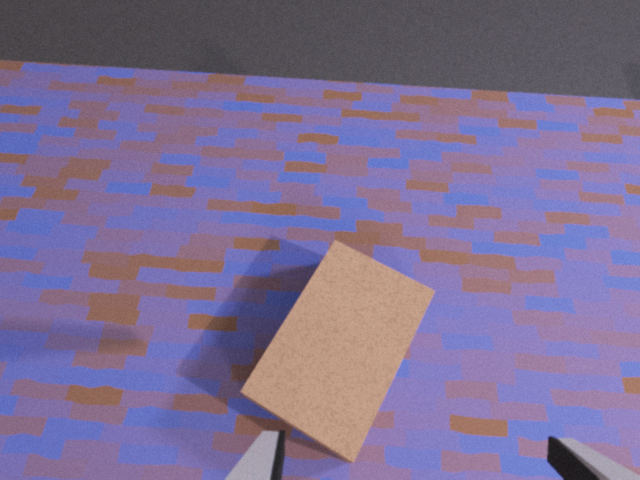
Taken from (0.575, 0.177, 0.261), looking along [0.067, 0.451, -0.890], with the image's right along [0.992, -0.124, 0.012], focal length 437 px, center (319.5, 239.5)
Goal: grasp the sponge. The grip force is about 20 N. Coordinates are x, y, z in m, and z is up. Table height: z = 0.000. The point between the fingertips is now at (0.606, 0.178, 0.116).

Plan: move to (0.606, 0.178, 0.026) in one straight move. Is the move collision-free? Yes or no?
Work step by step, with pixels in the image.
Path of the gripper's tip: (416, 445) to (377, 452)
Height above the table: 0.116 m to 0.026 m
Nothing is in the way.
Answer: Yes

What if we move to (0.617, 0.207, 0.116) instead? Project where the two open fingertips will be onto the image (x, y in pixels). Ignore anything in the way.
(310, 343) and (546, 348)
